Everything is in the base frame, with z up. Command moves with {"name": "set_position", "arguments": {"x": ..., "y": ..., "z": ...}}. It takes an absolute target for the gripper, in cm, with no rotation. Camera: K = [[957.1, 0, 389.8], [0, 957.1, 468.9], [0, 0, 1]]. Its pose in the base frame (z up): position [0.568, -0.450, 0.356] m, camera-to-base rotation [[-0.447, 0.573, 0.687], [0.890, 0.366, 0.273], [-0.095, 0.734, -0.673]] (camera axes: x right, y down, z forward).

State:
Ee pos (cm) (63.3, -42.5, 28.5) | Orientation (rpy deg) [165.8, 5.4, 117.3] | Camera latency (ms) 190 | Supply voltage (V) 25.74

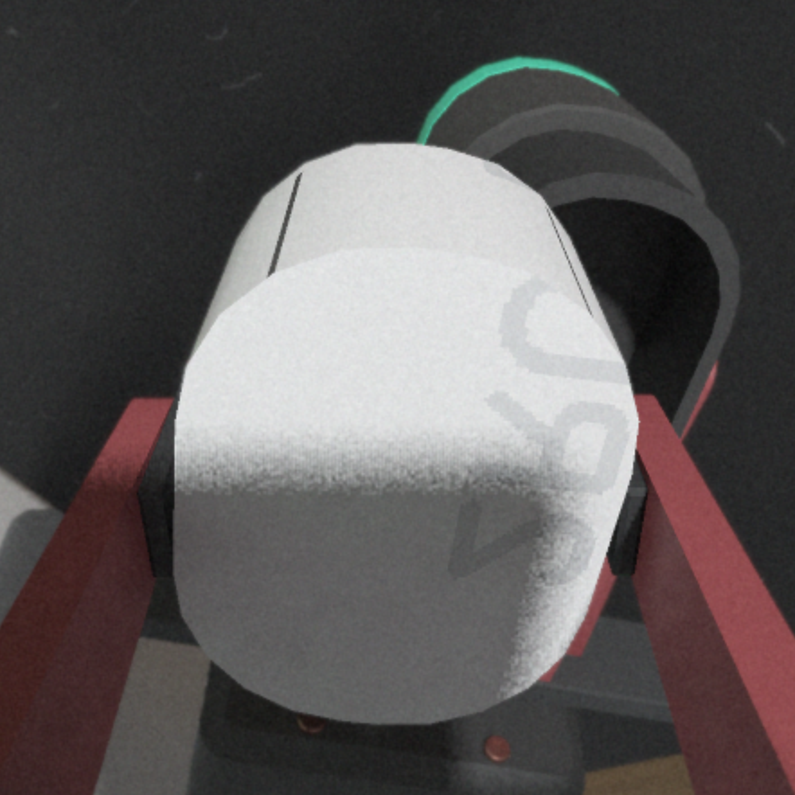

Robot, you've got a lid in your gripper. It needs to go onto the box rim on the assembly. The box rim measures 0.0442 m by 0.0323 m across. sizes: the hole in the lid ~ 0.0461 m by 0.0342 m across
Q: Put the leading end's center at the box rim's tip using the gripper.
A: {"name": "set_position", "arguments": {"x": 62.8, "y": -40.3, "z": 27.5}}
